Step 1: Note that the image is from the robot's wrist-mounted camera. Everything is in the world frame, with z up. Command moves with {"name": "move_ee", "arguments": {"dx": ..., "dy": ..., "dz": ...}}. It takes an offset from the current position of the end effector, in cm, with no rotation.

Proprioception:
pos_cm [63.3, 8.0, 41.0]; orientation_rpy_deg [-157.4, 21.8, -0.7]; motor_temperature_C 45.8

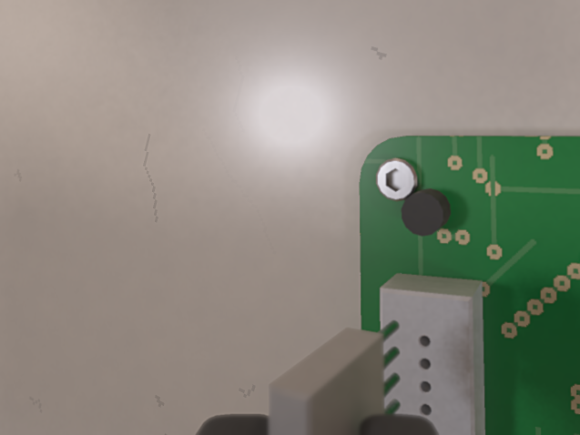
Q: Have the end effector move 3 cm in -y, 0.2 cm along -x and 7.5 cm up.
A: {"name": "move_ee", "arguments": {"dx": -0.2, "dy": -3.0, "dz": 7.5}}
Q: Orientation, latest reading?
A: [-157.4, 21.8, -0.7]
